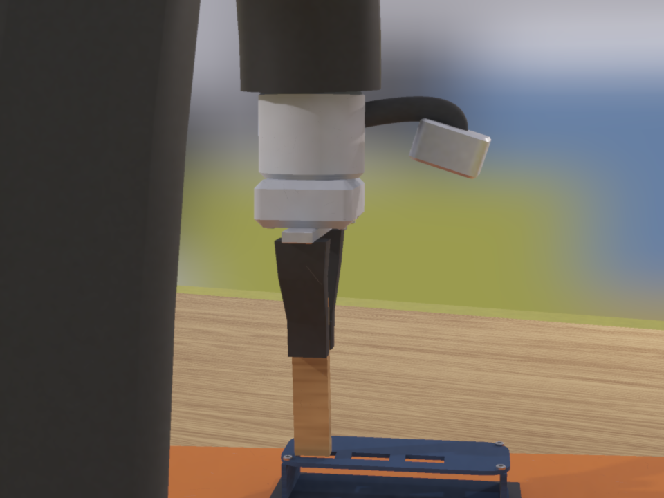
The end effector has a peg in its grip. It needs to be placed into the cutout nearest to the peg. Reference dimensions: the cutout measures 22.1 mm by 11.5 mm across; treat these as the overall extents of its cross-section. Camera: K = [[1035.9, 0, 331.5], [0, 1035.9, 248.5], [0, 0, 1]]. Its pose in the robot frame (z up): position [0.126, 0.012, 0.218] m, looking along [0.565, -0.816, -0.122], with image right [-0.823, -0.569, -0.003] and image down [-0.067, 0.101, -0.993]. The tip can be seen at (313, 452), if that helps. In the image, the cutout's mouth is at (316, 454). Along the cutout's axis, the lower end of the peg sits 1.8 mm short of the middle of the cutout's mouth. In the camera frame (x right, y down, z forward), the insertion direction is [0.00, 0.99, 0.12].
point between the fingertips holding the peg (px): (311, 351)
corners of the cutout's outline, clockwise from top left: (299, 450), (337, 451), (334, 458), (295, 456)
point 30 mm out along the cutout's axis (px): (316, 402)
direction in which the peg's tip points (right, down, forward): [0.02, 0.99, 0.16]
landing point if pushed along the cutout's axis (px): (313, 455)

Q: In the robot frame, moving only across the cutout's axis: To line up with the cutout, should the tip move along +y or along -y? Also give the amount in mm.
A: 3.8 mm -y

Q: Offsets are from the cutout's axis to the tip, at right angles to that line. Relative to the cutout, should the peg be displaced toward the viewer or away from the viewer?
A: Away from the viewer

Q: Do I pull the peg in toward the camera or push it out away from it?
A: Push it out away from the camera, 3.3 mm.

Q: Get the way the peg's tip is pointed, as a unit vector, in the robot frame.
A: [0.01, -0.05, -1.00]

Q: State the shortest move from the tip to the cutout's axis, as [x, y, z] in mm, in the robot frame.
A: [0.4, -3.8, 0.0]

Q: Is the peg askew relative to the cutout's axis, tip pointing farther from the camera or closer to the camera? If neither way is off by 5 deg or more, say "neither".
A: neither
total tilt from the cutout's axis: 3 deg
